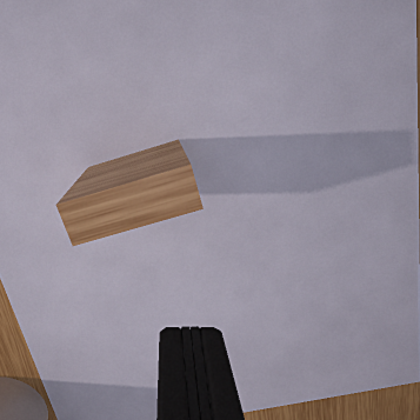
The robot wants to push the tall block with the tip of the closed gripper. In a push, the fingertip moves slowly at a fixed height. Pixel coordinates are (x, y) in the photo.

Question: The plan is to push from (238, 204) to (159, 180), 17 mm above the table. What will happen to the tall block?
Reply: It slides, and turns counterclockwise by about 10° (seen from above).
